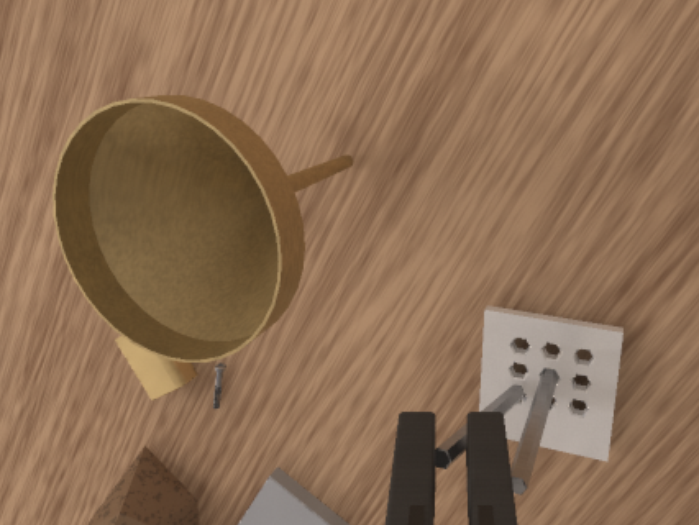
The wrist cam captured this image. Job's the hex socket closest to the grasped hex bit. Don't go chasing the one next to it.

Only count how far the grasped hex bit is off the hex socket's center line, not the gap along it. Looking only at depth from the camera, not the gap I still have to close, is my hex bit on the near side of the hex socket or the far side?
It's on the near side.
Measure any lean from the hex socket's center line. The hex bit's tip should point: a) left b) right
a
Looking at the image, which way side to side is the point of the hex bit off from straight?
Right
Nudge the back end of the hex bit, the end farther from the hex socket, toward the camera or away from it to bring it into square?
Away from it
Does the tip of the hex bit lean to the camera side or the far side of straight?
It leans to the far side, by 11°.
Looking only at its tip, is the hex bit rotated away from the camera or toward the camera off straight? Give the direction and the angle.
Away from the camera, 11°
